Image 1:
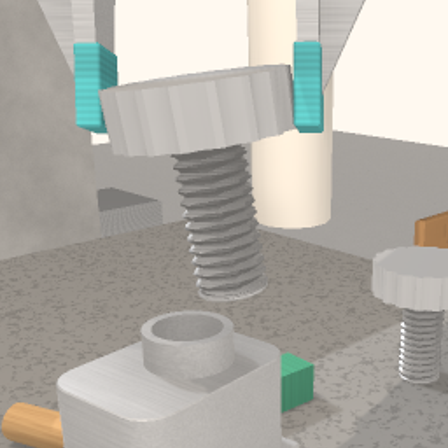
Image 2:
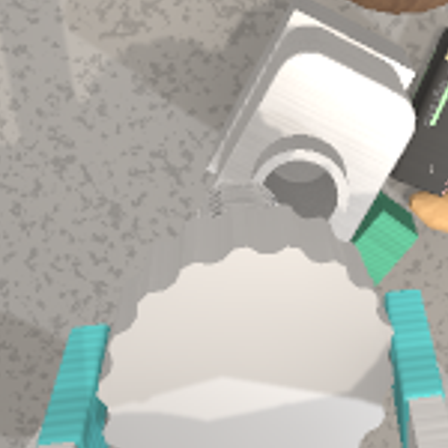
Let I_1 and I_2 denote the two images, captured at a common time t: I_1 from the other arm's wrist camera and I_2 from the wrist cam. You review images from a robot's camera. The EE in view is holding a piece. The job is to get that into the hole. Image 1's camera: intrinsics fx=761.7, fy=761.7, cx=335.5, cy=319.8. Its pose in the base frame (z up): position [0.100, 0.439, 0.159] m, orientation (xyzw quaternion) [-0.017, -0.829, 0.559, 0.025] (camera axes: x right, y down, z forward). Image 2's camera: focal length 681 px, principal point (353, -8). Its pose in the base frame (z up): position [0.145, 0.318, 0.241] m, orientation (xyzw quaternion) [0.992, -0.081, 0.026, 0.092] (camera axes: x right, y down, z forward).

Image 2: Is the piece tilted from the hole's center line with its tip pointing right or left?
left
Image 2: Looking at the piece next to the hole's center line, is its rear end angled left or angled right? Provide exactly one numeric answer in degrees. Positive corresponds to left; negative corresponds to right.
-8
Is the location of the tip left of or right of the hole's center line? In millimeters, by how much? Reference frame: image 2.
14.5 mm left
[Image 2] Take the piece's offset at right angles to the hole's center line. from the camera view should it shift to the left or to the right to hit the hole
to the right
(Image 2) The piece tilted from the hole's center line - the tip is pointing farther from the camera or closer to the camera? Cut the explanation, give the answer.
farther
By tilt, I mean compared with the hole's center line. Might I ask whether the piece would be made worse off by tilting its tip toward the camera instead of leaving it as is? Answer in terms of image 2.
No
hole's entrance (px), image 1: (187, 327)
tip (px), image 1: (233, 290)
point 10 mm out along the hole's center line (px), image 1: (185, 294)
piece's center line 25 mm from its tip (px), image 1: (217, 201)
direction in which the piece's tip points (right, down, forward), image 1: [0.12, 0.92, 0.37]
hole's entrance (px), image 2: (299, 196)
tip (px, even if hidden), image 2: (238, 215)
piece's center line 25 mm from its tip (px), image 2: (244, 273)
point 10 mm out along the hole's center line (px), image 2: (298, 215)
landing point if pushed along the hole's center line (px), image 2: (243, 190)
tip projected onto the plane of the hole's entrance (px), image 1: (235, 332)
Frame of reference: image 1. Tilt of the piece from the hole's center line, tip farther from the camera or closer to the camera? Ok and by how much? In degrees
2° closer
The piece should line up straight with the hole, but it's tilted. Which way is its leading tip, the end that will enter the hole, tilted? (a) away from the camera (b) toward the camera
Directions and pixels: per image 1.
b
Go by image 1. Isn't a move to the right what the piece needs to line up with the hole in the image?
No
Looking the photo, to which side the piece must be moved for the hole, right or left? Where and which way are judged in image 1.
Left
